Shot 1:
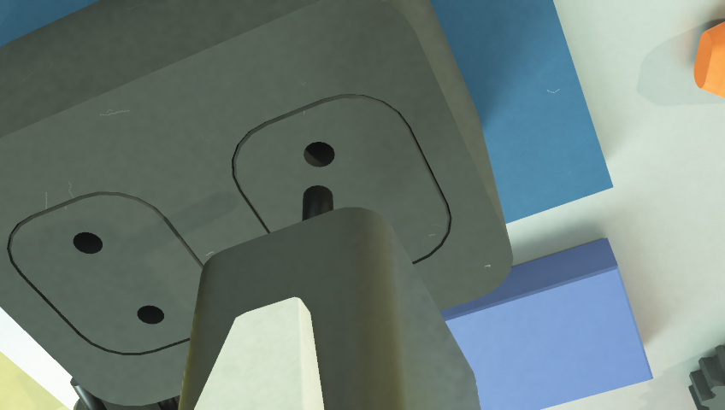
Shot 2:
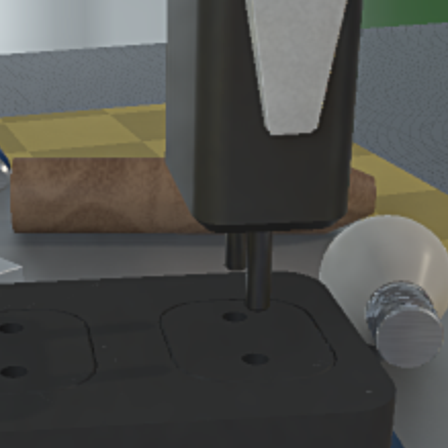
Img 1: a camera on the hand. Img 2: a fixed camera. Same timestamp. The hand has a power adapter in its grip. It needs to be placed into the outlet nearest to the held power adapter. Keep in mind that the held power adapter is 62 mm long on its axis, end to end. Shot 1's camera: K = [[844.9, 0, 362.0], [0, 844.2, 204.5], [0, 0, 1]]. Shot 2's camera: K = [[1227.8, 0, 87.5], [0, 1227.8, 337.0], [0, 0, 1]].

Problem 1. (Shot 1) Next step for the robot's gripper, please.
It's lined up and straight, so slide it straight in.
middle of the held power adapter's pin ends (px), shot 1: (345, 239)
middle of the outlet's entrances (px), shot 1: (344, 198)
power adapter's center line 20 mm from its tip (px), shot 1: (347, 337)
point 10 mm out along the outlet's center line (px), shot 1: (345, 238)
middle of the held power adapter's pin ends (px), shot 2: (246, 287)
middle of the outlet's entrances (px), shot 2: (244, 337)
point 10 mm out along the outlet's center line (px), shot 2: (246, 286)
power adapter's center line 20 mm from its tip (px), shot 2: (250, 180)
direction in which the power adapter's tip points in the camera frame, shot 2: [0.02, 0.91, 0.42]
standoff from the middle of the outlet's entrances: 10.0 mm
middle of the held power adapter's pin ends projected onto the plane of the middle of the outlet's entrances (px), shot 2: (244, 337)
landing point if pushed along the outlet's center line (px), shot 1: (344, 198)
